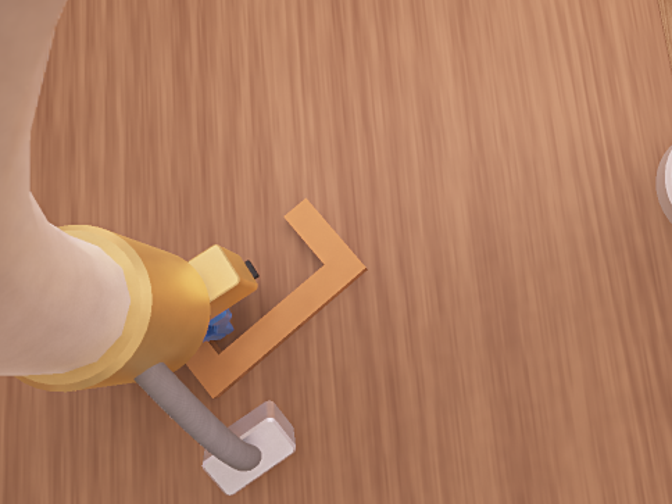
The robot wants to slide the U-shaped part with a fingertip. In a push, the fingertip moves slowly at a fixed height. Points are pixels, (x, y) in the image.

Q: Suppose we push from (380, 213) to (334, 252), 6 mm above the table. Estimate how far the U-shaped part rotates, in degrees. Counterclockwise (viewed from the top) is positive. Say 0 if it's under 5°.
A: 0
